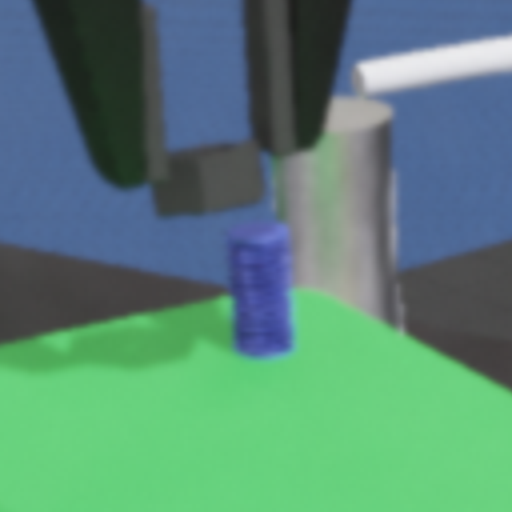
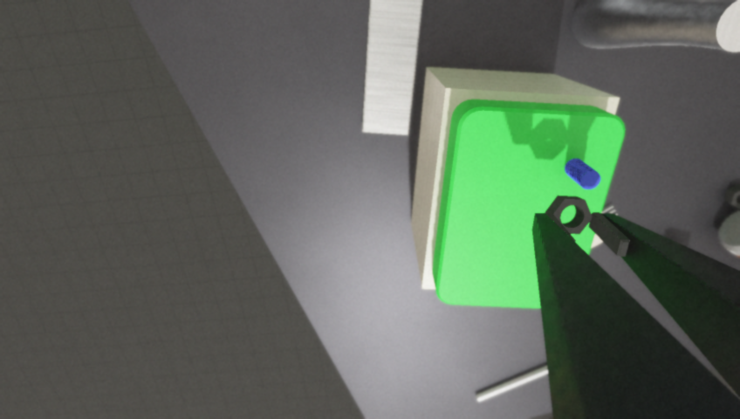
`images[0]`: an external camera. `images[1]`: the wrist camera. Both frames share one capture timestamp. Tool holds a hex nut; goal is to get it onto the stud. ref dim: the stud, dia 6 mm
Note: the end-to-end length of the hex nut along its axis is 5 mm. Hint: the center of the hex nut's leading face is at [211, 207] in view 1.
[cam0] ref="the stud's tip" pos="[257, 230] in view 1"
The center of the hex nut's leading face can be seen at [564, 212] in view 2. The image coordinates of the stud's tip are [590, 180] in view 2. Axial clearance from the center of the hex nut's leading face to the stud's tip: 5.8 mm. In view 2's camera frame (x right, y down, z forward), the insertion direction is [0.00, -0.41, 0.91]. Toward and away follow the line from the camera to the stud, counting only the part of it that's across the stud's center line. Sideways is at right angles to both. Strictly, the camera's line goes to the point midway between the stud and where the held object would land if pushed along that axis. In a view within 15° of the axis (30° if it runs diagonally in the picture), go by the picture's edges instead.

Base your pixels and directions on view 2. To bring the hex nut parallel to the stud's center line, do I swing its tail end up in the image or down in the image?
Down
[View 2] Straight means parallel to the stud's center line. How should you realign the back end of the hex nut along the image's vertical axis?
Tilt it down
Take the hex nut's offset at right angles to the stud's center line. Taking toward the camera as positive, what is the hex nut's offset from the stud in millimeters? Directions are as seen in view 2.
2 mm
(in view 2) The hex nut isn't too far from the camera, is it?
No, it isn't.
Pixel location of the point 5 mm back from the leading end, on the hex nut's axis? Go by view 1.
[203, 151]
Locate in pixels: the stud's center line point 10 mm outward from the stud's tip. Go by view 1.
[250, 126]
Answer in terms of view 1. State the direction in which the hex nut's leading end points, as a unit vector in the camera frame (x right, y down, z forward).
[0.13, 0.97, 0.20]
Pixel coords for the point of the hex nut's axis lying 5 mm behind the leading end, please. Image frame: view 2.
[572, 216]
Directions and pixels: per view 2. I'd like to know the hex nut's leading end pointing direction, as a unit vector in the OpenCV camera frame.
[-0.01, -0.22, 0.98]
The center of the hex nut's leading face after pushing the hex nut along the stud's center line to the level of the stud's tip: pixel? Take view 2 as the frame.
[556, 203]
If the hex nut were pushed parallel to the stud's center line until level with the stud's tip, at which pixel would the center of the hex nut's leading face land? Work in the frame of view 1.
[216, 268]
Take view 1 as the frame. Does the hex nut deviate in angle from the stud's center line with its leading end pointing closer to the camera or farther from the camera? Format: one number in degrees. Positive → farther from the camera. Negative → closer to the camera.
-10.4
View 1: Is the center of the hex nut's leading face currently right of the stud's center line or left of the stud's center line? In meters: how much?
0.004 m left
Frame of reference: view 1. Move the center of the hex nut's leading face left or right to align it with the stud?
Right
